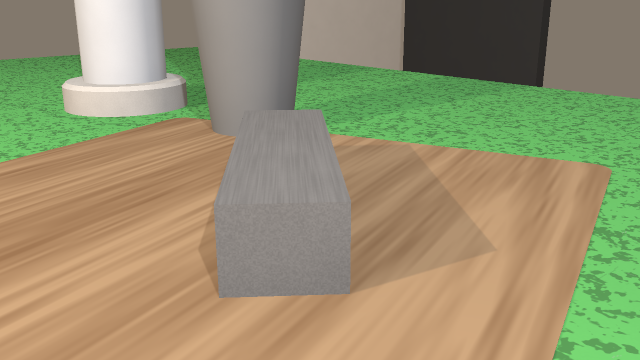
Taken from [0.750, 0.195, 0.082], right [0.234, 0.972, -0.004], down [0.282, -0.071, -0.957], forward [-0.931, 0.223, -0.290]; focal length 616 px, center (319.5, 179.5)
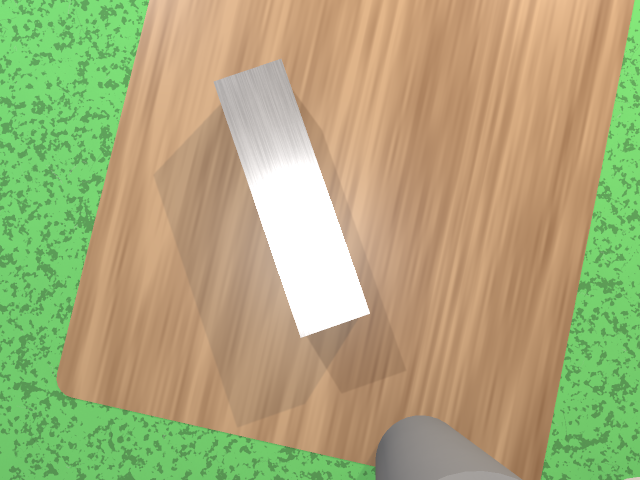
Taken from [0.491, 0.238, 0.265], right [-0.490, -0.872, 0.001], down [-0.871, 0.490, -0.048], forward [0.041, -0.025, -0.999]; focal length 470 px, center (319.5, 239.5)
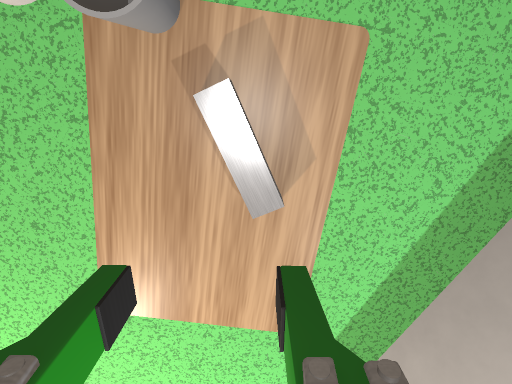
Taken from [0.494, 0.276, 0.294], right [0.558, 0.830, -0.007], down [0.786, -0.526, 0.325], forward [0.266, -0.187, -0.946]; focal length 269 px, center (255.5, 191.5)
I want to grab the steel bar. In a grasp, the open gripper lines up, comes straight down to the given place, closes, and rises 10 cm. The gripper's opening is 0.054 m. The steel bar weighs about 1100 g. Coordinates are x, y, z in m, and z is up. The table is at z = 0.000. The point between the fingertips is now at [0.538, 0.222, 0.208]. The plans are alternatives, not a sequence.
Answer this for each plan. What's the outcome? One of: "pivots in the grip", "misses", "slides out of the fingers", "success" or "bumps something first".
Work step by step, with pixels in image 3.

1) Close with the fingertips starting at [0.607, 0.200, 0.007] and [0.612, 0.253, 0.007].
Open fingertips: [257, 222] and [299, 202]
Their height above the table: 0.007 m
Way in: clear.
Between the pads: nothing. They close 0.003 m to the side of it.
Answer: misses

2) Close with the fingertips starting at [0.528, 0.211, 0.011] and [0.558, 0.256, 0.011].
Open fingertips: [225, 163] and [275, 163]
Their height above the table: 0.011 m
Way in: clear.
The fingers overlap it by 0.017 m from their tips.
Width at the pads: 0.047 m
Once gripped, the pads press on it about 25° from head-on.
Weight: about 1100 g
Center of mass: [242, 152], 0.014 m horizontally from the middle of where it's gripped
That's more twist than the pads can resist.
Answer: pivots in the grip

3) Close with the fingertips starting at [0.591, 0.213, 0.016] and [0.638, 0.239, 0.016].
Open fingertips: [259, 209] and [300, 229]
Their height above the table: 0.016 m
Way in: a finger hits the steel bar at [262, 206].
Answer: bumps something first

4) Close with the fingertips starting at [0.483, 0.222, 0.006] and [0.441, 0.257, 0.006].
Open fingertips: [209, 121] and [211, 64]
Their height above the table: 0.006 m
Way in: a finger hits the steel bar at [206, 123].
Answer: bumps something first

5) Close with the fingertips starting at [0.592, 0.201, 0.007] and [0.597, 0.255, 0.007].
Open fingertips: [250, 212] and [293, 191]
Their height above the table: 0.007 m
Way in: clear.
The fingers overlap it by 0.021 m from their tips.
Width at the pads: 0.036 m
Once gripped, the pads press on it head-on.
Weight: about 1100 g
Center of mass: [242, 152], 0.066 m horizontally from the middle of where it's gripped
That's more twist than the pads can resist.
Answer: pivots in the grip

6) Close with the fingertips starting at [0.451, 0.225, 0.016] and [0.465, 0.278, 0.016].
Open fingertips: [189, 91] and [242, 71]
Their height above the table: 0.016 m
Way in: clear.
The fingers overlap it by 0.012 m from their tips.
Width at the pads: 0.036 m
Once gripped, the pads press on it head-on.
Weight: about 1100 g
Center of mass: [242, 152], 0.068 m horizontally from the middle of where it's gripped
That's more twist than the pads can resist.
Answer: pivots in the grip
